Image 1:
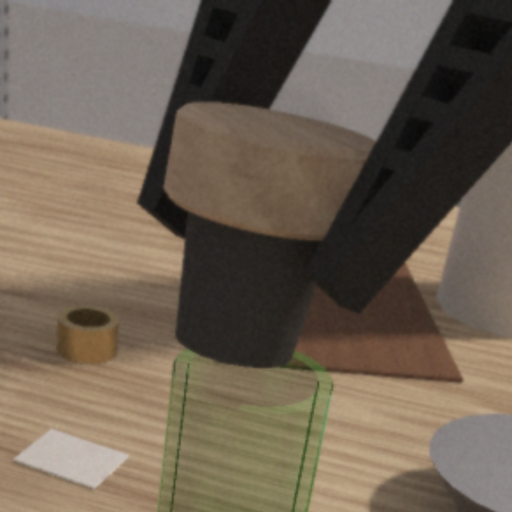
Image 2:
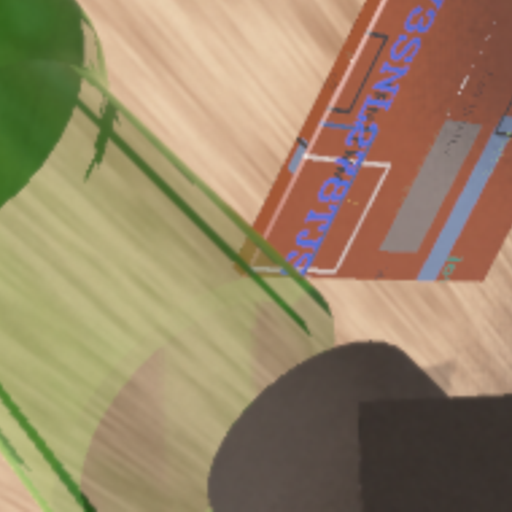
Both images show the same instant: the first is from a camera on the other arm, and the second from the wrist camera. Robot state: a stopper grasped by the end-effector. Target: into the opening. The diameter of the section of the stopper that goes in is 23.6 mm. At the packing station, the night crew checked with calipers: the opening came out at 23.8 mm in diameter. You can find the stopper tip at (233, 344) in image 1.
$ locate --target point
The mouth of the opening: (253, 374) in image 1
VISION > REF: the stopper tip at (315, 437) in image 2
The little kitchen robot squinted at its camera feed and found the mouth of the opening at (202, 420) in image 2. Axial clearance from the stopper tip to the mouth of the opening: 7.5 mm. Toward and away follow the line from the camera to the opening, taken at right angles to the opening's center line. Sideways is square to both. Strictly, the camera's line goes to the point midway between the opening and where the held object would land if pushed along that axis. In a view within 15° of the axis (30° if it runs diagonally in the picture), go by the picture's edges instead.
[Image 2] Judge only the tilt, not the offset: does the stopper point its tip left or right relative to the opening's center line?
right
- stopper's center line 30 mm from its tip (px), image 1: (272, 166)
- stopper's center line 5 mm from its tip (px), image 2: (347, 481)
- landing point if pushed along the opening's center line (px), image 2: (262, 381)
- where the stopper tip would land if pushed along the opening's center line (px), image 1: (228, 383)
